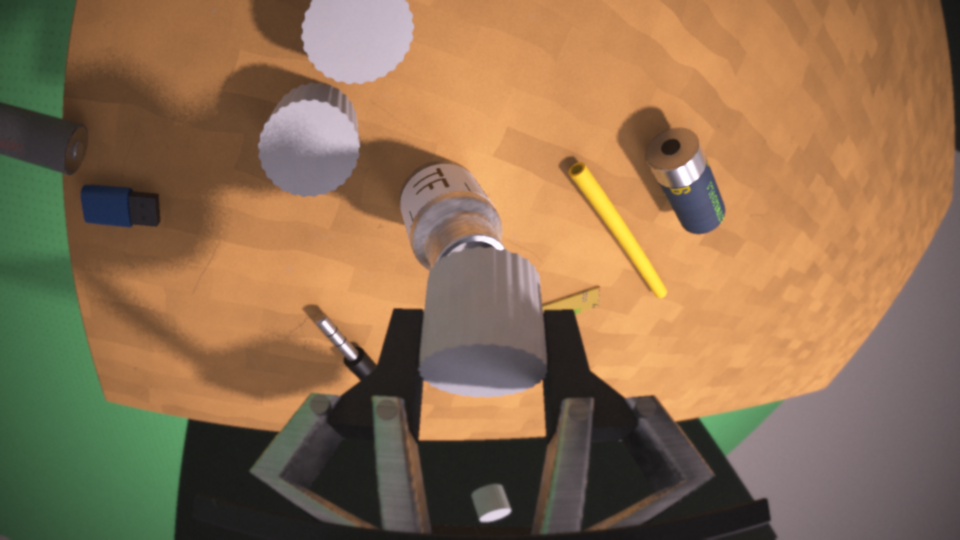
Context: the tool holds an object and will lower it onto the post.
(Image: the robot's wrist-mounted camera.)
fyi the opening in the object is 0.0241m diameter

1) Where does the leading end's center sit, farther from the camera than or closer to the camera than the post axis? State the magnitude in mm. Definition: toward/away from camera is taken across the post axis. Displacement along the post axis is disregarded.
closer, 4.4 mm
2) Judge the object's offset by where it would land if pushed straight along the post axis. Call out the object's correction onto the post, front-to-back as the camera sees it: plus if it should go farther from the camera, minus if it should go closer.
+4.4 mm
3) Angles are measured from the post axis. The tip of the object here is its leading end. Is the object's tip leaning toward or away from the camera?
It's leaning toward the camera.
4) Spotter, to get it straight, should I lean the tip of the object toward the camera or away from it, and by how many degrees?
Away from the camera, 8°
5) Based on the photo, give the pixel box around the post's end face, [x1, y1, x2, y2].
[436, 236, 506, 295]
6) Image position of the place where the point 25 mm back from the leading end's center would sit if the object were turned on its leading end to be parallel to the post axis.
(516, 352)
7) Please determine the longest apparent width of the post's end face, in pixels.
73 px
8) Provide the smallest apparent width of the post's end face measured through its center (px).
56 px
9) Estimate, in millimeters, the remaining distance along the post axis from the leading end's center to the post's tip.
13.5 mm
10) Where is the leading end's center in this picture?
(483, 284)
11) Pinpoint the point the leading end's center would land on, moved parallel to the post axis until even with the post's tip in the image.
(469, 255)
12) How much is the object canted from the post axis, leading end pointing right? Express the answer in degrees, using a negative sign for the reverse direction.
21
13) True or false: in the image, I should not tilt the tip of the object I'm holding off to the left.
False
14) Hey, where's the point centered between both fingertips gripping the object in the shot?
(483, 322)
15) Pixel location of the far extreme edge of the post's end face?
(483, 291)
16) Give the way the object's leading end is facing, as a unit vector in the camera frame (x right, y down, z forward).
[0.02, -0.77, 0.64]
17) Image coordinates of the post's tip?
(472, 267)
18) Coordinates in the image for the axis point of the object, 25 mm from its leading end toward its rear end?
(483, 370)
